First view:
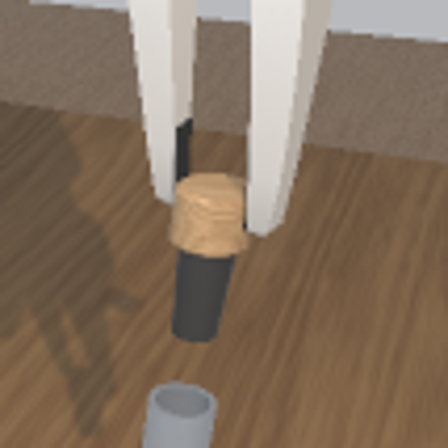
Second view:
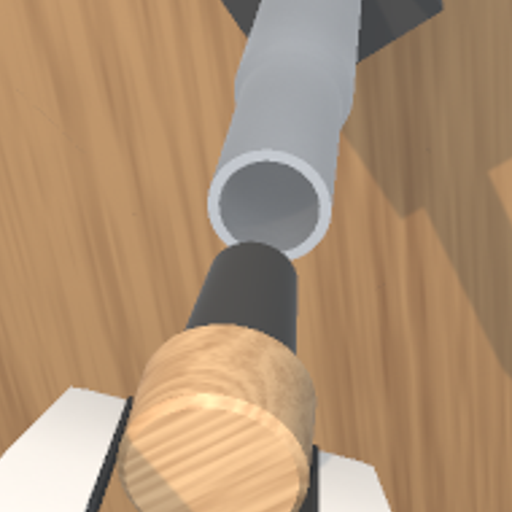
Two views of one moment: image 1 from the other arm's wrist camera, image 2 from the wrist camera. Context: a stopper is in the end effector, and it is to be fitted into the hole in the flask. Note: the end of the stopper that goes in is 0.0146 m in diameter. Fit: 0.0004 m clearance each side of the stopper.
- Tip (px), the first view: (194, 331)
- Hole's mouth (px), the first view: (182, 400)
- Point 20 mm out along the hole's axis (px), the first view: (192, 339)
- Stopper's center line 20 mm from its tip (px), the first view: (204, 265)
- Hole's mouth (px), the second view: (269, 208)
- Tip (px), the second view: (253, 281)
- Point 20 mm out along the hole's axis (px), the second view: (255, 271)
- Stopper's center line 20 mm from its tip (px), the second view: (235, 363)
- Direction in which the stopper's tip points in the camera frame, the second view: [0.07, -0.54, 0.84]
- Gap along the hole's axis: 22.5 mm
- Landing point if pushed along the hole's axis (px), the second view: (268, 209)
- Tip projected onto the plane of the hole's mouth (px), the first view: (183, 400)
